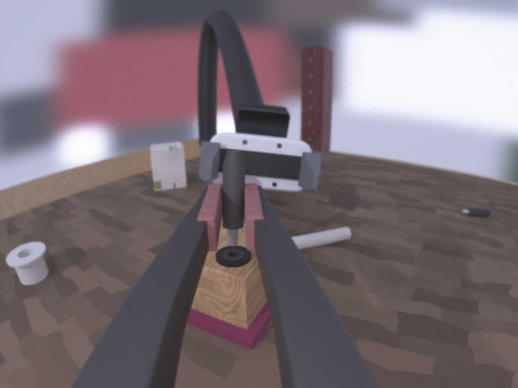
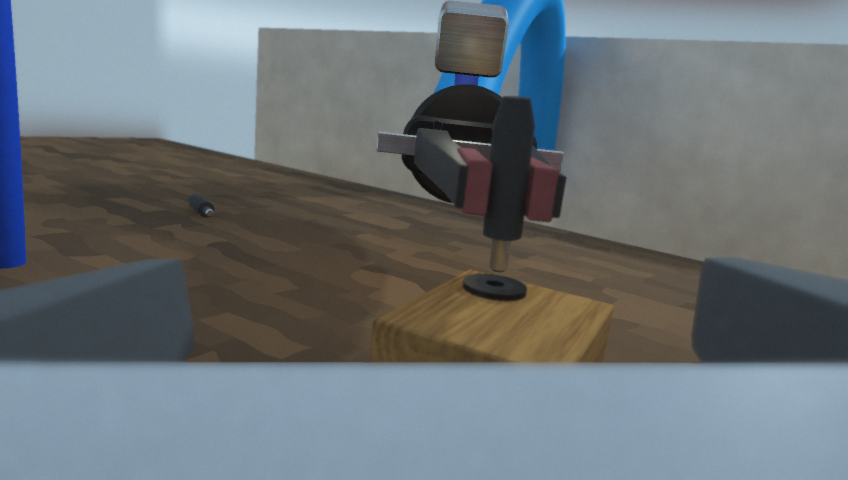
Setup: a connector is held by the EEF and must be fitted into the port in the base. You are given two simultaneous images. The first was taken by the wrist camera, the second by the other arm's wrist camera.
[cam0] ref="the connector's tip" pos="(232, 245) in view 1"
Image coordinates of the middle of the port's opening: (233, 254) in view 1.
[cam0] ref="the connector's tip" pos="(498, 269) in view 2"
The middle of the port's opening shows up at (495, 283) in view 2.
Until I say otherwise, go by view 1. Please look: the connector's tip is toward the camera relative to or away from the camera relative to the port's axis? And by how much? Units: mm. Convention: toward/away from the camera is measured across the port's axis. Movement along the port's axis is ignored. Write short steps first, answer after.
View 1: lower end at (232, 245), port at (233, 254)
View 2: lower end at (498, 269), port at (495, 283)
Let g be the gap along the axis, d the offset away from view 1's camera, and s the offset to the right in view 1
s ≈ 0.0 mm
In view 1 it looks 5.0 mm out along the axis: 0.85 g + 0.53 d = 5.0
In view 2 it looks 4.2 mm out along the axis: 0.95 g - 0.29 d - 0.07 s = 4.2
Solving: g = 4.9 mm, d = 1.6 mm
So: 1.6 mm away
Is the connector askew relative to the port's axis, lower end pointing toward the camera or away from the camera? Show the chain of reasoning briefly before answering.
Lower end at (232, 245)
30 mm back along its center line: (233, 190)
If it were straight, that would be at (230, 191)
The difference has a component of 1.8 px away from the camera
At about 0.65 px/mm, that's 1.8 / 0.65 = 2.8 mm
Its top leans asin(2.8 / 30) = 5° that way, so its lower end points toward the camera
So: Toward
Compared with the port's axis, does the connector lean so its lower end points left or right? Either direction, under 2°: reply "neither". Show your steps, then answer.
Lower end at (232, 245)
30 mm back along its center line: (233, 190)
If it were straight, that would be at (230, 191)
The difference has a component of 3.3 px right
At about 2.02 px/mm, that's 3.3 / 2.02 = 1.6 mm
Its top leans asin(1.6 / 30) = 3° that way, so its lower end points left
So: Left
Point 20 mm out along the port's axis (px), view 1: (231, 220)
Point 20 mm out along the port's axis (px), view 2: (504, 218)
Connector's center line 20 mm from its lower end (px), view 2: (505, 204)
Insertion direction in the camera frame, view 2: [-0.11, 0.96, 0.25]
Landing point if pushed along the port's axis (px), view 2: (496, 285)
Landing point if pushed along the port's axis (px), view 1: (233, 252)
